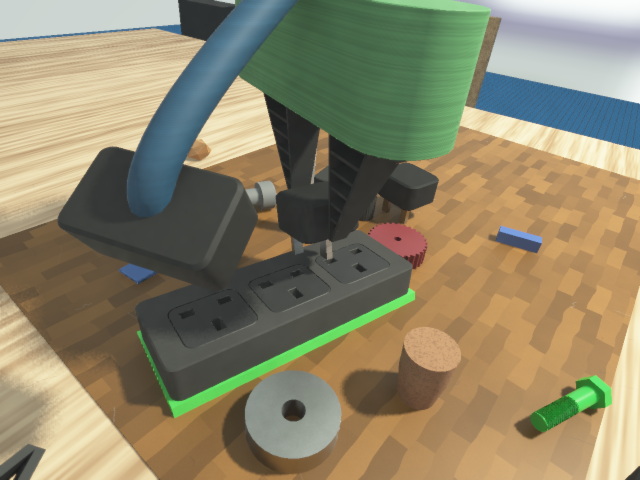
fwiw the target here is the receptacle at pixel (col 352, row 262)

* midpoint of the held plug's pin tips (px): (320, 253)
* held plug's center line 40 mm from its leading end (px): (316, 193)
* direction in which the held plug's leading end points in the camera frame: [0.06, 0.91, 0.41]
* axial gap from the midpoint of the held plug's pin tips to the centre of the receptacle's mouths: 10.5 mm
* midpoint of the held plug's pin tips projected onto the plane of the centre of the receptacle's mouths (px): (319, 267)
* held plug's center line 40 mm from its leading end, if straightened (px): (322, 196)
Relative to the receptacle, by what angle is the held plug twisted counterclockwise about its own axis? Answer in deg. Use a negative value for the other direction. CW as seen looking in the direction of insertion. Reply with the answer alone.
-3
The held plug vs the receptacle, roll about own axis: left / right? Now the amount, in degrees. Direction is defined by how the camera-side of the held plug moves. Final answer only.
left, 3°
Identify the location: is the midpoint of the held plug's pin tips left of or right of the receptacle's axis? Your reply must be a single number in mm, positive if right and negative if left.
-21.4
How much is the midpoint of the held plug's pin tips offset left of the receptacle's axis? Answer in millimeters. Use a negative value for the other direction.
21.4
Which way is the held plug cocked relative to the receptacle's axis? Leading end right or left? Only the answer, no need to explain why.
right
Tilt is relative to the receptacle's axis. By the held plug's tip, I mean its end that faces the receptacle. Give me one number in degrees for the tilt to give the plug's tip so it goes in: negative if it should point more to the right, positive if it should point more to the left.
+6°
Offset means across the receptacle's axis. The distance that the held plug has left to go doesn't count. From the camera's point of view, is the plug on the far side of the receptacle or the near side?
The near side
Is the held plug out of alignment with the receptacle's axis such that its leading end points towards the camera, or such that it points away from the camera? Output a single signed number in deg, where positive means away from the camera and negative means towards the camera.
-7
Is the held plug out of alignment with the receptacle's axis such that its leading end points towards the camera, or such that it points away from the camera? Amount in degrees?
towards, 7°
